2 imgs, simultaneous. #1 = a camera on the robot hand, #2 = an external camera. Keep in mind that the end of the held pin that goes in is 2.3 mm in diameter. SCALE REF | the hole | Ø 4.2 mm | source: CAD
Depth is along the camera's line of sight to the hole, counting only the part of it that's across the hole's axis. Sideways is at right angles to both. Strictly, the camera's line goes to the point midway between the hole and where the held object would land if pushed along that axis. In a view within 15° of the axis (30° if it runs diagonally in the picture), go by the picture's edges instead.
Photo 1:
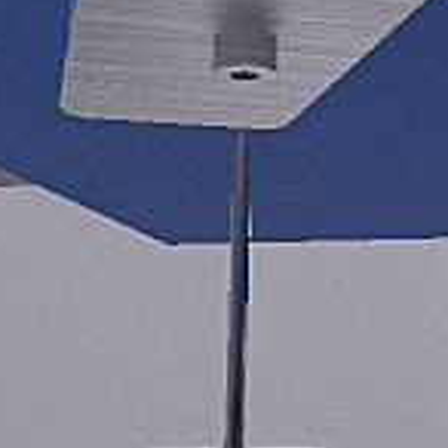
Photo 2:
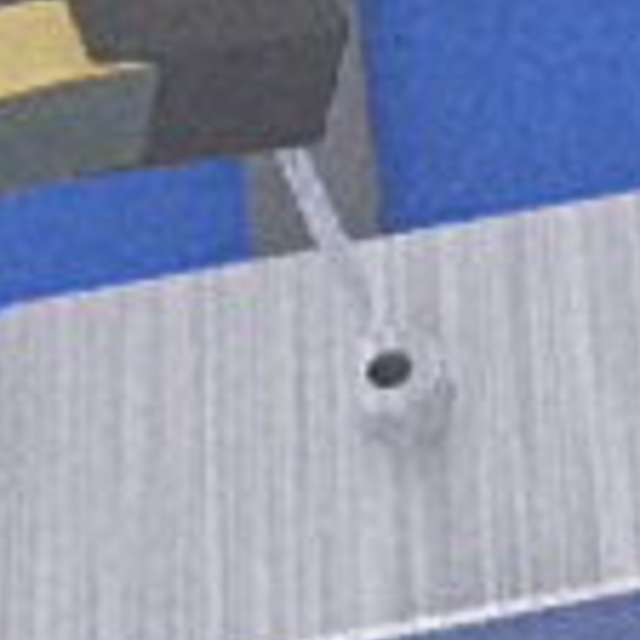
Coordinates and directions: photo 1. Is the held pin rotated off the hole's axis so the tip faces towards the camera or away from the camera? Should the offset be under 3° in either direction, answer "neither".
neither
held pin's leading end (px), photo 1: (243, 129)
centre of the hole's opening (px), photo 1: (244, 75)
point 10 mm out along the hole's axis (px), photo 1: (242, 147)
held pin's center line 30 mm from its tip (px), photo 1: (236, 375)
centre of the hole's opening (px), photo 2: (389, 369)
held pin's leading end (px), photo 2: (368, 323)
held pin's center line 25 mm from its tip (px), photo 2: (295, 158)
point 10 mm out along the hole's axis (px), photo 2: (361, 308)
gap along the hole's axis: 7.6 mm
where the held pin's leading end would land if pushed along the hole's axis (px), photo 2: (389, 369)
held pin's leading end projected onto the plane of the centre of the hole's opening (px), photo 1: (244, 75)
